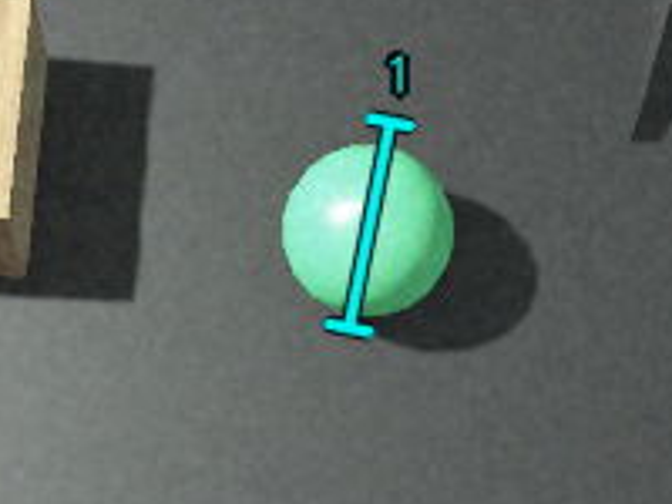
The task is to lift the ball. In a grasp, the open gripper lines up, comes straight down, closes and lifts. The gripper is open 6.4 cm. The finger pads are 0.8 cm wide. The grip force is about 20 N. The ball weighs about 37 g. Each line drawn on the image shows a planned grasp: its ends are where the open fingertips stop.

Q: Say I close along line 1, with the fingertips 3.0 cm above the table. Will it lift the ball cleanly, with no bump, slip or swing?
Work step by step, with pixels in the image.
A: Open fingertips: (348, 327) and (390, 122)
Way in: clear.
The fingers overlap it by 1.9 cm from their tips.
Width at the pads: 4.7 cm
Once gripped, the pads press on it about 10° from head-on.
Weight: about 37 g
Center of mass: (368, 230), 0.1 cm horizontally from the middle of where it's gripped
The pads can hold that.
Answer: Yes.
